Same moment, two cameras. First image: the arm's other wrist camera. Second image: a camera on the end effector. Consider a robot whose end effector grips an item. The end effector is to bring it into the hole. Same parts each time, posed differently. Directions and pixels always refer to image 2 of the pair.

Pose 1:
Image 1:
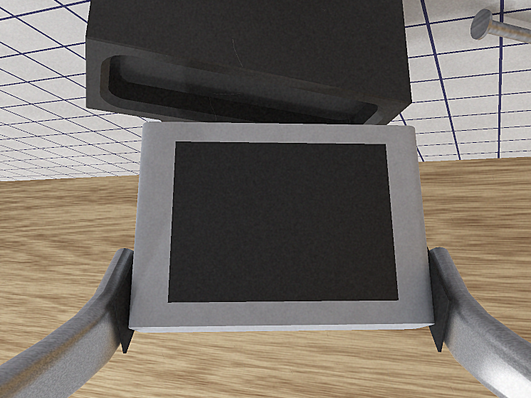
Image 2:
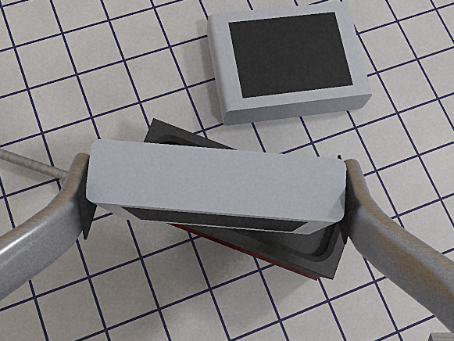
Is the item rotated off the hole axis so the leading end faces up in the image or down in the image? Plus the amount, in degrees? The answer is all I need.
down, 2°
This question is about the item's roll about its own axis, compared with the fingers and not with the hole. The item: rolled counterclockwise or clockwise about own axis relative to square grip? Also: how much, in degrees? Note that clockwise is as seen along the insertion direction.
clockwise, 4°
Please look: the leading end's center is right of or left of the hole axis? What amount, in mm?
left, 8.5 mm
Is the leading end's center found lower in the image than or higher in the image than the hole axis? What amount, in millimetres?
lower, 2.8 mm
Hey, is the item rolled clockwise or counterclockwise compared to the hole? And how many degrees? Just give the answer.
counterclockwise, 16°

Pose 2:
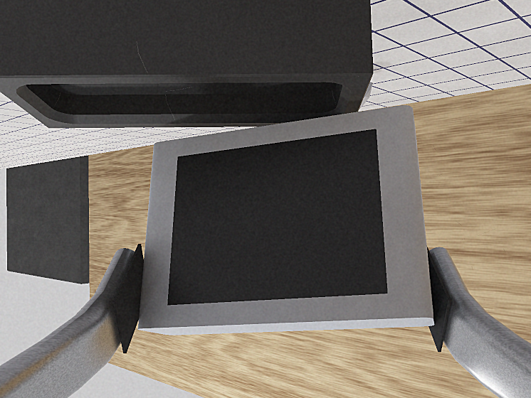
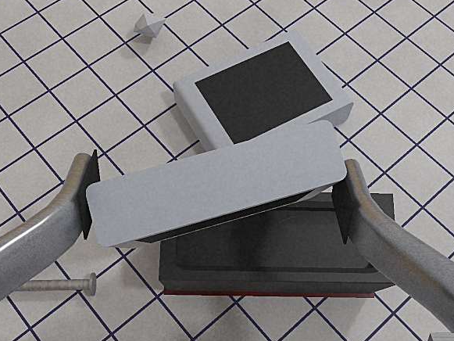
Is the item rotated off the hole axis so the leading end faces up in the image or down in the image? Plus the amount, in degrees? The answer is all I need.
up, 9°
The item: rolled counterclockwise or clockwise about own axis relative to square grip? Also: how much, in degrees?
counterclockwise, 17°
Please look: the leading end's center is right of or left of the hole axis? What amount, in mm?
left, 21.3 mm
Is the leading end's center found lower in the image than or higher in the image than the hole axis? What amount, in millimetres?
higher, 11.2 mm
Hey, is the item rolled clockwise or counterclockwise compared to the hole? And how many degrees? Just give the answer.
counterclockwise, 17°

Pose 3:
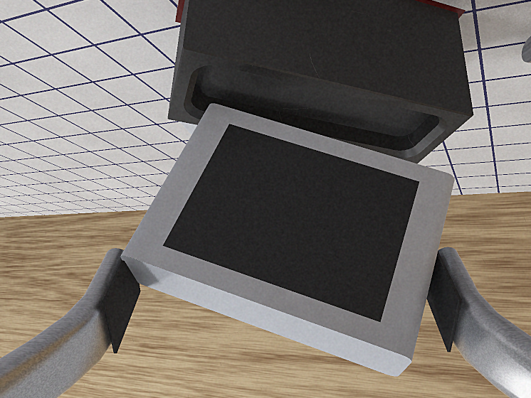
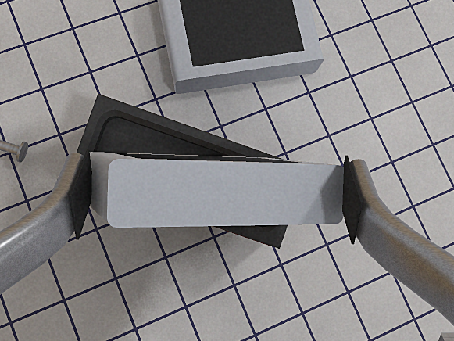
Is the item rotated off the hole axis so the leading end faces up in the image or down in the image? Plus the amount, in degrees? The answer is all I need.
up, 6°
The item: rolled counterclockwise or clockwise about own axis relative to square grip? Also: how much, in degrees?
clockwise, 1°
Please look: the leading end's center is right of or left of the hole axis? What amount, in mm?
left, 1.5 mm
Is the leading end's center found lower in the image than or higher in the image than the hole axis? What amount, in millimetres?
lower, 3.4 mm
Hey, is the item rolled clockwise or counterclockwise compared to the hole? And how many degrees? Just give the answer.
counterclockwise, 18°

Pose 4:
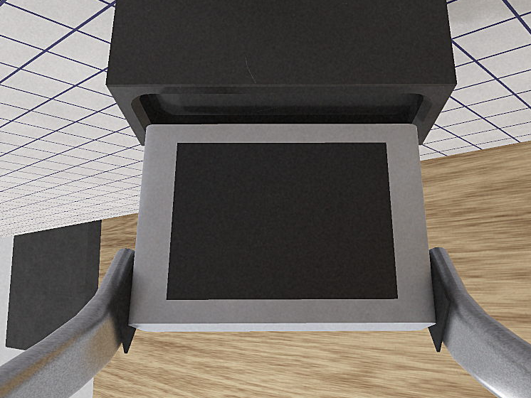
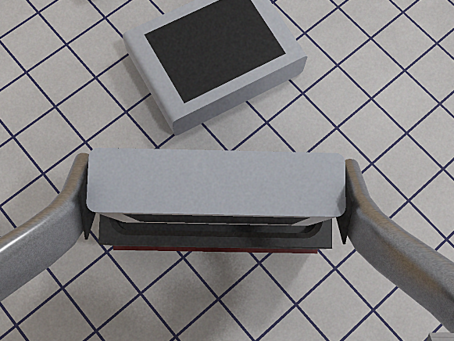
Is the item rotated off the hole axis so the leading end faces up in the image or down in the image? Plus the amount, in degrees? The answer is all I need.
0°
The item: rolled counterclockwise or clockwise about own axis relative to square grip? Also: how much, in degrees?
0°
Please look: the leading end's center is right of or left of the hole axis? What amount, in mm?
0.0 mm
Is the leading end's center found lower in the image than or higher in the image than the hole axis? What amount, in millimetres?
0.0 mm
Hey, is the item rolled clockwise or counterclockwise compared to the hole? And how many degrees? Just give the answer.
0°

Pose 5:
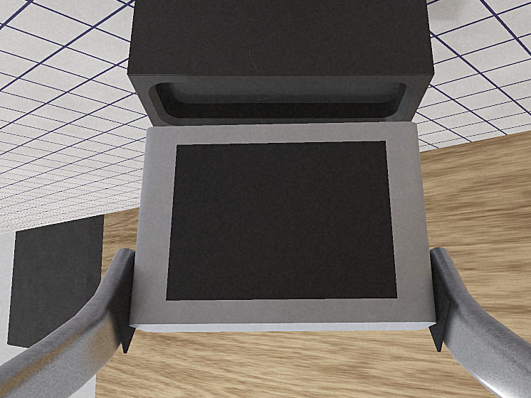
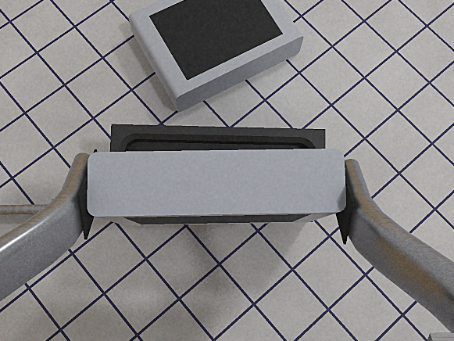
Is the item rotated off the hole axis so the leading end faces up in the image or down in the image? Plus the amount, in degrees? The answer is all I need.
0°
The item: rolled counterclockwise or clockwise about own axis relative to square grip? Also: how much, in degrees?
counterclockwise, 2°
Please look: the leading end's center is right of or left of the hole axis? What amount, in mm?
left, 0.4 mm
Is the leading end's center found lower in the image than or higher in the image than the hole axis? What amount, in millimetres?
lower, 13.6 mm
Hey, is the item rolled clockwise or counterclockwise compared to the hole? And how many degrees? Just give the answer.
counterclockwise, 2°

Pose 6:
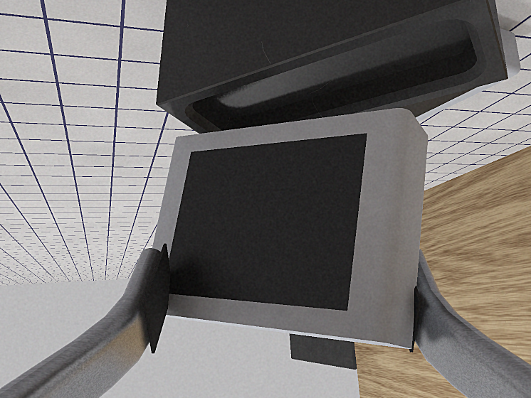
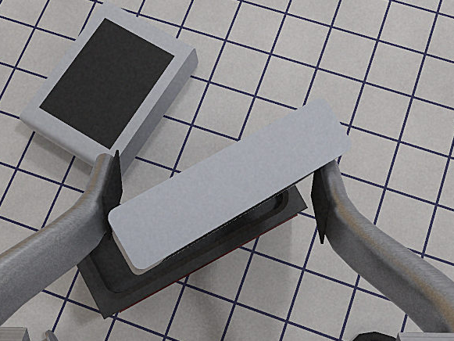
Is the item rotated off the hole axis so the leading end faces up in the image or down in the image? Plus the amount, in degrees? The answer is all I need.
down, 5°
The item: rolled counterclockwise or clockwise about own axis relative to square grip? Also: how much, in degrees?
counterclockwise, 32°
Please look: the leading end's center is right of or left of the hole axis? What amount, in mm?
right, 8.3 mm
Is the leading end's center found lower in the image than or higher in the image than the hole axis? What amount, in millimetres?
higher, 5.5 mm
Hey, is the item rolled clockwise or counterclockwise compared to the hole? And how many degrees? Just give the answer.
counterclockwise, 2°
